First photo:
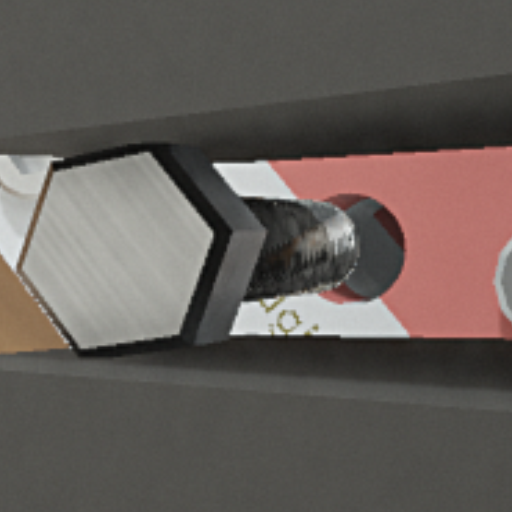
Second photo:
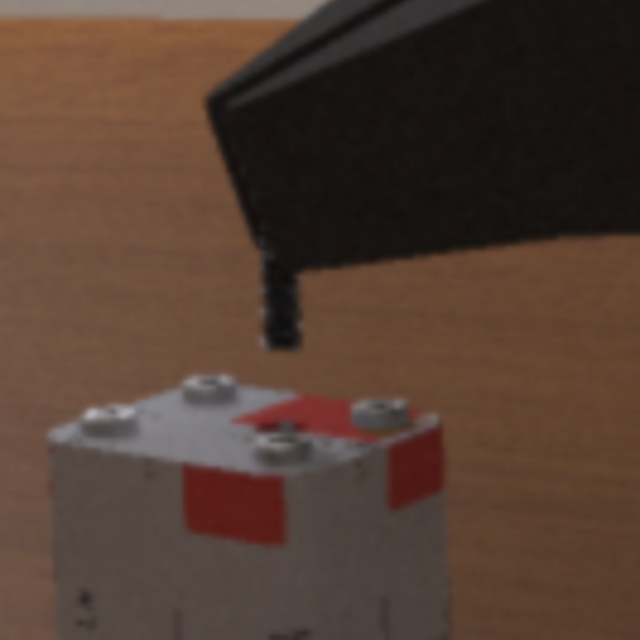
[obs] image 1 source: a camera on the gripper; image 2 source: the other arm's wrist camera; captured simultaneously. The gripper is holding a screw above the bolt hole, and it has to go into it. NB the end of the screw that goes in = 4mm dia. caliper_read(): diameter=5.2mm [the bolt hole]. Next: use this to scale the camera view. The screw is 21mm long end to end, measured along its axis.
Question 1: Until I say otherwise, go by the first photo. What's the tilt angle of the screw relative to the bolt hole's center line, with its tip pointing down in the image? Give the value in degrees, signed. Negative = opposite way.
0
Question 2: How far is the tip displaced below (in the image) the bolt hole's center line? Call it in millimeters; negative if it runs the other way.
-0.2
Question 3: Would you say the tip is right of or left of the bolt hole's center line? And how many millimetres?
right, 0.5 mm
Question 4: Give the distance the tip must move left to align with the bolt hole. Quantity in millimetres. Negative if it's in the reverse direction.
0.5
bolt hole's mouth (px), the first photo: x=349, y=249
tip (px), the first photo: x=314, y=247
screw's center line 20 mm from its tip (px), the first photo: x=131, y=251
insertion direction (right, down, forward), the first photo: [0.48, 0.00, 0.88]
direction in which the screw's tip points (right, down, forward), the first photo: [0.48, 0.00, 0.88]
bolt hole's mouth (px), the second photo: x=281, y=428
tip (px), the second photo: x=282, y=347
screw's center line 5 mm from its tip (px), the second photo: x=280, y=295
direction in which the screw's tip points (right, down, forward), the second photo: [0.04, 1.00, 0.04]
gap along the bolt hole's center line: 7.6 mm
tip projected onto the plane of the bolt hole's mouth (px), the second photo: x=285, y=427
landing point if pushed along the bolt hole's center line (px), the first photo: x=360, y=246
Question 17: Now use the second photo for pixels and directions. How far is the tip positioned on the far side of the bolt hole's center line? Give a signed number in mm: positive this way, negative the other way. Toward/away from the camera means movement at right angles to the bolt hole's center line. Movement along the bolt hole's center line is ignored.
0.3
